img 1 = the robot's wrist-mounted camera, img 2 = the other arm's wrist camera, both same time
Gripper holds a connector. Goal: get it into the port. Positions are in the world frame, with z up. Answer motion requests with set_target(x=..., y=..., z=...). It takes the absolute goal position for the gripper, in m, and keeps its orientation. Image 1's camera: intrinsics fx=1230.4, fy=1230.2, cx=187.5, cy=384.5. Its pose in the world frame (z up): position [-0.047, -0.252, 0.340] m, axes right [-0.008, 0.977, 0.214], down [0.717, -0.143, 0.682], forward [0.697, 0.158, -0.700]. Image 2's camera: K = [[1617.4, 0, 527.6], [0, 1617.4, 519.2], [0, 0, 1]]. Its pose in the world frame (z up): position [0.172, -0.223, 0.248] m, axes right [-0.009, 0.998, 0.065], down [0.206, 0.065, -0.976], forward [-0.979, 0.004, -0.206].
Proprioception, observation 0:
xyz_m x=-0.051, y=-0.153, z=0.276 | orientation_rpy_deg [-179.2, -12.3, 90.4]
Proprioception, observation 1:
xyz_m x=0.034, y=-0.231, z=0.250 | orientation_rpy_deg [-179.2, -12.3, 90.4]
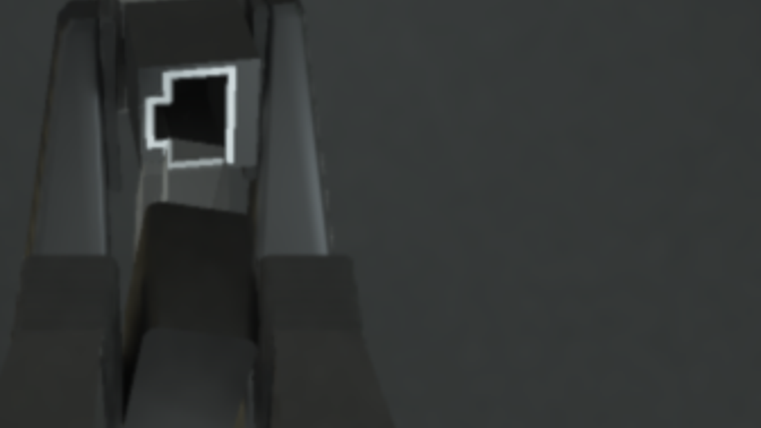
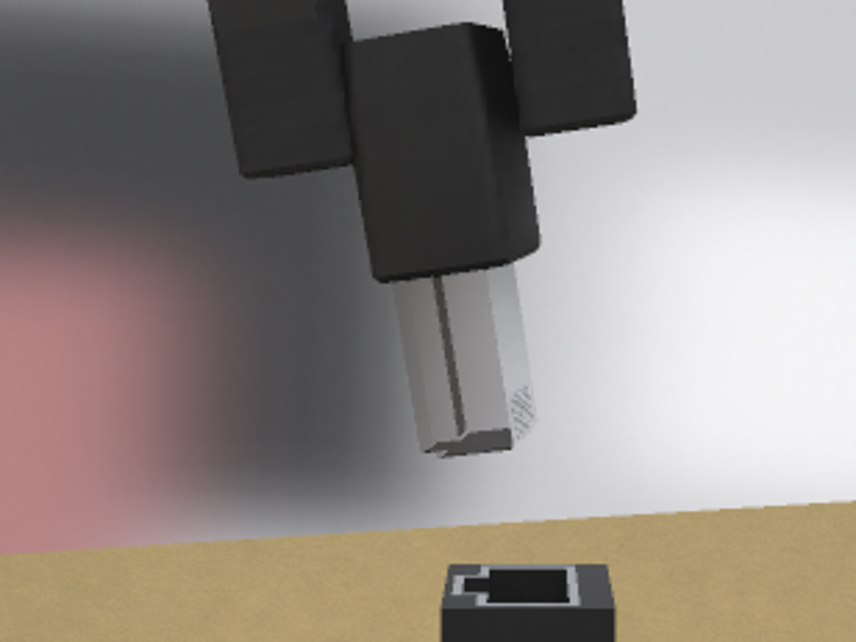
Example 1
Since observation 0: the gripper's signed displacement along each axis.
x=0.085, y=-0.078, z=-0.026
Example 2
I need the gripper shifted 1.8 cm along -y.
set_target(x=0.034, y=-0.249, z=0.250)
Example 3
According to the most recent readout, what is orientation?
[-179.2, -12.3, 90.4]
